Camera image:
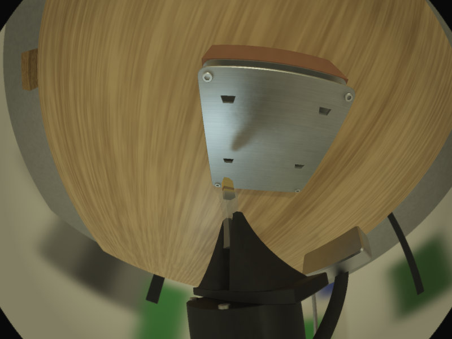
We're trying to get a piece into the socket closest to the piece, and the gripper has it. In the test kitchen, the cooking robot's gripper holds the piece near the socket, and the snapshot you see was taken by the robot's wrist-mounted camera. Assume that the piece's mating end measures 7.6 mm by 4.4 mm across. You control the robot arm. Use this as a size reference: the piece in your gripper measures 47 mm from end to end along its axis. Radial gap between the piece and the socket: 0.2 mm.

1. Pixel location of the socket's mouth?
(228, 160)

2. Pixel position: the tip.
(226, 178)

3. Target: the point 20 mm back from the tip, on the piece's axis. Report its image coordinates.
(229, 204)

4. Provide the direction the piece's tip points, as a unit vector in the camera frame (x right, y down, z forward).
[-0.11, -0.80, 0.60]

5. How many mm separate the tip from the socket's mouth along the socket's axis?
15.9 mm

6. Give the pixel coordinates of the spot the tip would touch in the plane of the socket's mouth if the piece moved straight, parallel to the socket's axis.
(228, 160)

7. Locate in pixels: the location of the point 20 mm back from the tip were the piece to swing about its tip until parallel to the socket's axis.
(222, 204)

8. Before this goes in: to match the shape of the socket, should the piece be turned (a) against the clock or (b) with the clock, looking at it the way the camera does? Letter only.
a

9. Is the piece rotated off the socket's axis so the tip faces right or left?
Left

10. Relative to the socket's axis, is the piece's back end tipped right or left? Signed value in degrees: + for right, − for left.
12

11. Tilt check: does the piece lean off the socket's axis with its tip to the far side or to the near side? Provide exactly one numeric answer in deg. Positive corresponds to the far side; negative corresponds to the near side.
1

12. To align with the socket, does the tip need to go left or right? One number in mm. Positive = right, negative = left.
0.1

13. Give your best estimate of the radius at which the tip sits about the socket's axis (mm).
0.1
